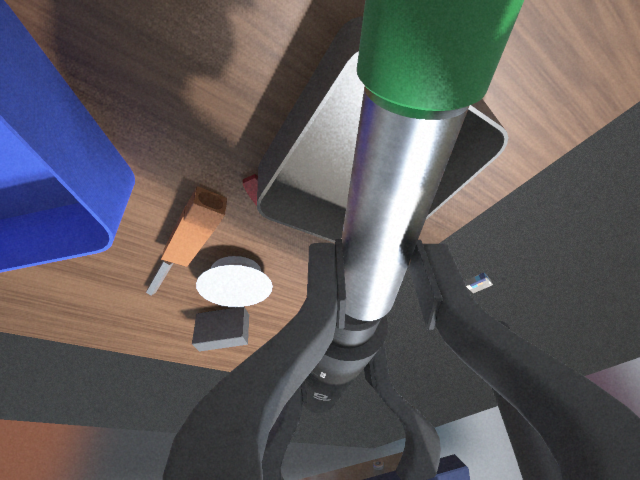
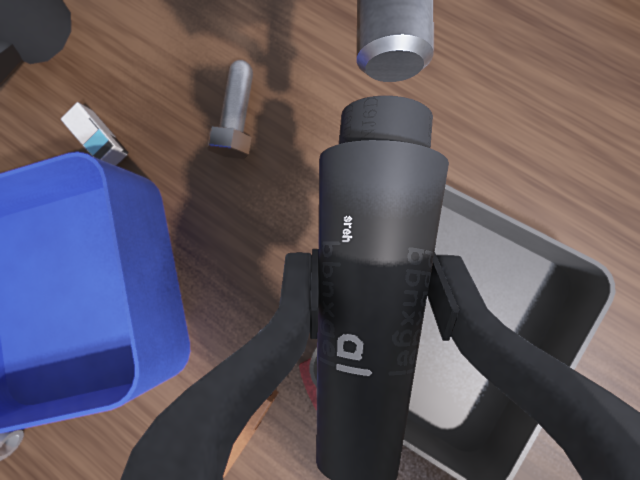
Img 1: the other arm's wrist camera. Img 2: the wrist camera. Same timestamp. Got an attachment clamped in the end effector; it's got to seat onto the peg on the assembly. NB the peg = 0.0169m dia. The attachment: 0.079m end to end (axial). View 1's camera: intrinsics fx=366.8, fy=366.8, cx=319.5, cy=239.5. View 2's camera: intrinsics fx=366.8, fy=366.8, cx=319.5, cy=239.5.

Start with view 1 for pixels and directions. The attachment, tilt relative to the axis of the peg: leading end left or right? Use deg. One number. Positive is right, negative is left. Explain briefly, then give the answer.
Leading end at (351,299)
50 mm back along its center line: (327,367)
If it were straight, that would be at (336,365)
The difference has a component of 8.7 px left
At about 2.44 px/mm, that's 8.7 / 2.44 = 3.6 mm
Its back end leans asin(3.6 / 50) = 4° that way, so its leading end points right
Final answer: +4

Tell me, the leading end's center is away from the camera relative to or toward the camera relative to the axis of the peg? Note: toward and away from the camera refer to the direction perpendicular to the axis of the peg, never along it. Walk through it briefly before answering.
View 1: leading end at (351,299), peg at (362,297)
View 2: leading end at (386,116), peg at (394,67)
Let g be the gap along the axis, d the offset away from view 1's camera, and s the offset to the right in view 1
s ≈ -3.2 mm
In view 1 it looks 1.6 mm out along the axis: 0.56 g - 0.83 d - 0.02 s = 1.6
In view 2 it looks 10.5 mm out along the axis: 0.87 g + 0.48 d - 0.14 s = 10.5
Solving: g = 9.2 mm, d = 4.3 mm
Final answer: Away

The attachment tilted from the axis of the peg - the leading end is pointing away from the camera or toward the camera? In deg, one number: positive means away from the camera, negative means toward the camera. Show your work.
Leading end at (351,299)
50 mm back along its center line: (327,367)
If it were straight, that would be at (336,365)
The difference has a component of 4.8 px toward the camera
At about 2.35 px/mm, that's 4.8 / 2.35 = 2.0 mm
Its back end leans asin(2.0 / 50) = 2° that way, so its leading end points away from the camera
Final answer: +2

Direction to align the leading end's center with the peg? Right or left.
Right
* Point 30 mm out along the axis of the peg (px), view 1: (350,345)
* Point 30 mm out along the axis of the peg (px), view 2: (394,199)
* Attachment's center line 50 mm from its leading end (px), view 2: (367,331)
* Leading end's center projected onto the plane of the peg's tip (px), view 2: (386,79)
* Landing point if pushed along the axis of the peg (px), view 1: (354,282)

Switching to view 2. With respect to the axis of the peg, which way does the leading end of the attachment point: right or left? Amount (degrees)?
Right, 5°

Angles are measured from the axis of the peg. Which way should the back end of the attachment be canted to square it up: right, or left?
It should be canted right.
